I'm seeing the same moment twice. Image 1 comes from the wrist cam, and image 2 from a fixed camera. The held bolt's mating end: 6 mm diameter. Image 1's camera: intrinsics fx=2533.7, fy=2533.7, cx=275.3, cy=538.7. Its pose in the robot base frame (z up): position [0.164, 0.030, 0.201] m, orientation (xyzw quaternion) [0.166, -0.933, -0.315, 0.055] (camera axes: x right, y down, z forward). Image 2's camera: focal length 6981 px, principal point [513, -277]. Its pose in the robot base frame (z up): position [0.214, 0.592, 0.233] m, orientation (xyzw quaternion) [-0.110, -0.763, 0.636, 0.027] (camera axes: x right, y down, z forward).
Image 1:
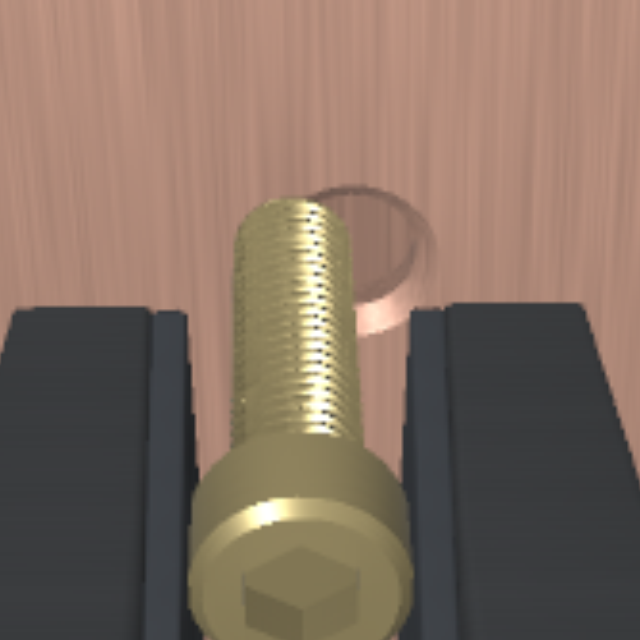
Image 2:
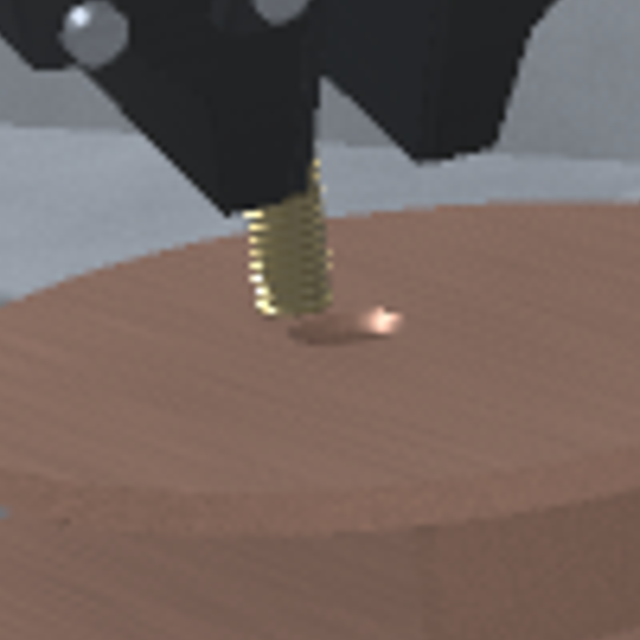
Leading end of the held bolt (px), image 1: [291, 246]
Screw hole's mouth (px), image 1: [351, 262]
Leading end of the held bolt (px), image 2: [295, 307]
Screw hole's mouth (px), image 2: [346, 327]
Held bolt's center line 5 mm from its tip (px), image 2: [288, 242]
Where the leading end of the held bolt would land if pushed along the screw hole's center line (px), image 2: [297, 332]
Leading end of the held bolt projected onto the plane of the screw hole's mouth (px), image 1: [291, 226]
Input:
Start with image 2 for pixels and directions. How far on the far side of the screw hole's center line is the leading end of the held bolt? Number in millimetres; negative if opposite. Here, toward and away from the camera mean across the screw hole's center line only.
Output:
0
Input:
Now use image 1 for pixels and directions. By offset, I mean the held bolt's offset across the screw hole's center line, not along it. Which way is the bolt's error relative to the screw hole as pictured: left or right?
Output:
Left
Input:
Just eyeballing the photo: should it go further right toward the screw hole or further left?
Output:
It should go further right.
